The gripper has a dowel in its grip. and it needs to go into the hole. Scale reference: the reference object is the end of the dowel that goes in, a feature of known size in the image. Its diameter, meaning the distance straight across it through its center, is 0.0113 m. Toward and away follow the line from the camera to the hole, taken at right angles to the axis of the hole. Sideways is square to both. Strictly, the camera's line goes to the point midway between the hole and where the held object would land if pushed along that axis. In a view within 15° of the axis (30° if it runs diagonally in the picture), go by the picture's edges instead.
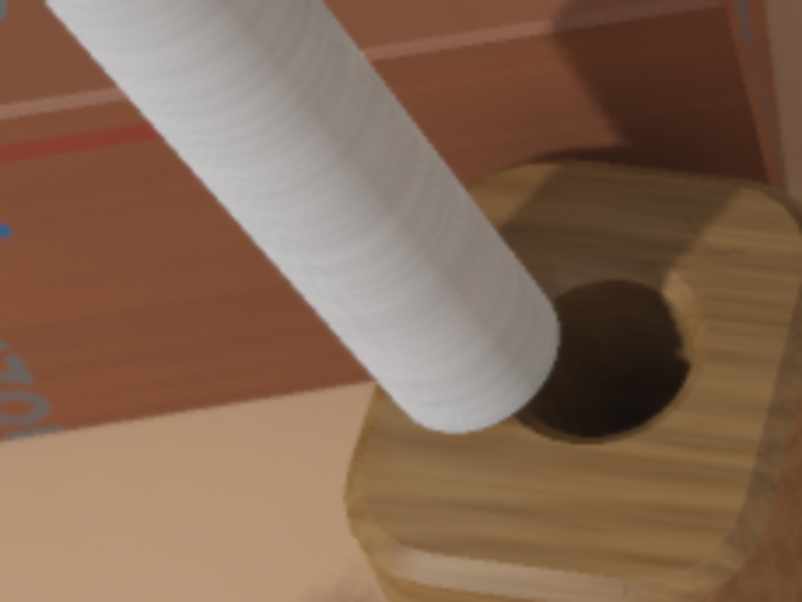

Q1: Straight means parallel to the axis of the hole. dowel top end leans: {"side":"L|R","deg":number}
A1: {"side":"L","deg":10}
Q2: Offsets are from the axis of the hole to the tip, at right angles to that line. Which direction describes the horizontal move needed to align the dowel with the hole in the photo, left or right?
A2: Right
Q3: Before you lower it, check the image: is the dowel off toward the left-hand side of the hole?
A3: Yes
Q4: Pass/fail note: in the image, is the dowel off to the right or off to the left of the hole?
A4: Off to the left
